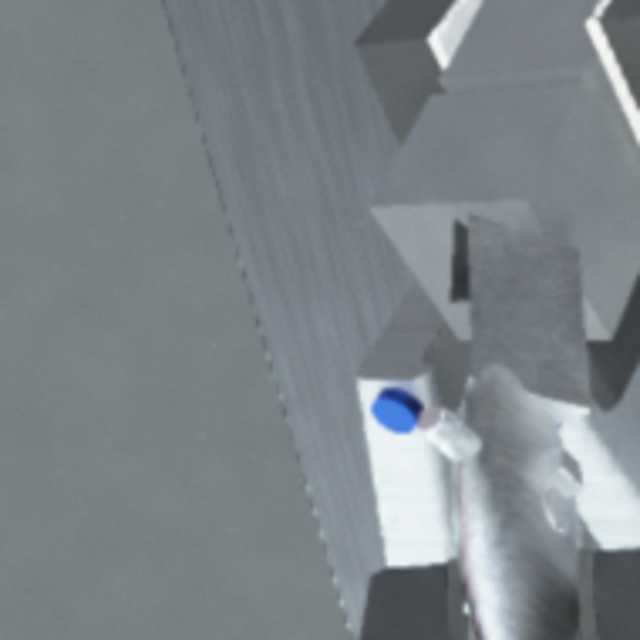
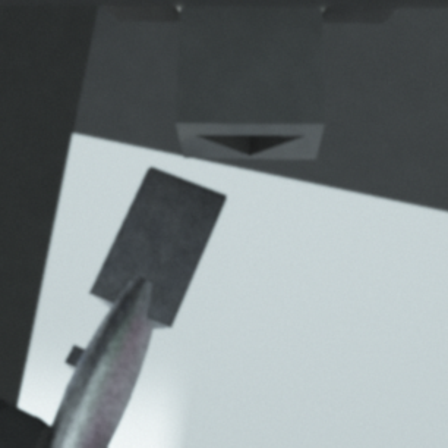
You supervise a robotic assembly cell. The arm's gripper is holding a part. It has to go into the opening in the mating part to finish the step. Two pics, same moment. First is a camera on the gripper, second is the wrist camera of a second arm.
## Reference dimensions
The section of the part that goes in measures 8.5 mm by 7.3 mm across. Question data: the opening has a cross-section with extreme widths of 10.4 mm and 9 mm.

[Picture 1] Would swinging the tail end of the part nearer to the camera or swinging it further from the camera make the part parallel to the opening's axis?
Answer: Further
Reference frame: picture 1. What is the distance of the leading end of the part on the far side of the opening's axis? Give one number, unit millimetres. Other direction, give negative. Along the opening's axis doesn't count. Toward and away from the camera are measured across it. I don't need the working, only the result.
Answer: -8.3
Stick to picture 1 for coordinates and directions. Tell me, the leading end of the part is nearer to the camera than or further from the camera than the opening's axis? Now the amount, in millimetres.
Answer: Nearer, 8.3 mm
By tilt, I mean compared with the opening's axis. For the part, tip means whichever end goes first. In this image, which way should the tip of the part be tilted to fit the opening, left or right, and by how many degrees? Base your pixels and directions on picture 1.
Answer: Right, 21 degrees
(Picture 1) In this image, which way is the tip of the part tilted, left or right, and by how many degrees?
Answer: Left, 21 degrees
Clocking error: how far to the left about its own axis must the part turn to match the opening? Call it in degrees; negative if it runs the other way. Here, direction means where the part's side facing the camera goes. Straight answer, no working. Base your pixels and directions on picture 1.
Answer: -5
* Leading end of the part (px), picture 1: [506, 250]
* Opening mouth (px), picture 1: [491, 274]
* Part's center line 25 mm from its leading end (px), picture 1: [521, 585]
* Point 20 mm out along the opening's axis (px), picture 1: [377, 512]
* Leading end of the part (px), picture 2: [191, 188]
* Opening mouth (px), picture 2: [250, 142]
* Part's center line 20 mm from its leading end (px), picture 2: [101, 388]
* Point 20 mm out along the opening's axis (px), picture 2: [248, 367]
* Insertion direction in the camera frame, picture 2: [0.01, -0.92, 0.40]
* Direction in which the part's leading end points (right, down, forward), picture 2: [0.38, -0.79, 0.49]
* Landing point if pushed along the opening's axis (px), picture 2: [192, 155]
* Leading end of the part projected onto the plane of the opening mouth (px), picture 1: [523, 214]
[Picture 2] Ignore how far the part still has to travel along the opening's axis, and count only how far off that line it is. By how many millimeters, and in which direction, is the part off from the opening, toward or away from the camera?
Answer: 6.2 mm away from the camera
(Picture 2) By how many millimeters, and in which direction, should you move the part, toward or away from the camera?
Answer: 6.2 mm toward the camera
